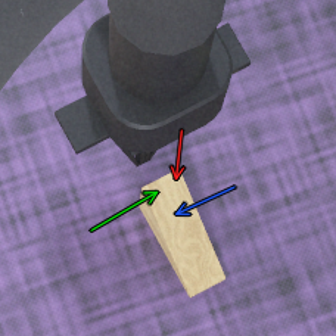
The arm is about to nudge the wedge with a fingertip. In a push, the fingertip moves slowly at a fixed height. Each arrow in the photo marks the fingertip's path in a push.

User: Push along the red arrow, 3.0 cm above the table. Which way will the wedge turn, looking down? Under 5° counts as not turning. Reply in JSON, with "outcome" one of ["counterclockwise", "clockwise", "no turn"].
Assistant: {"outcome": "no turn"}
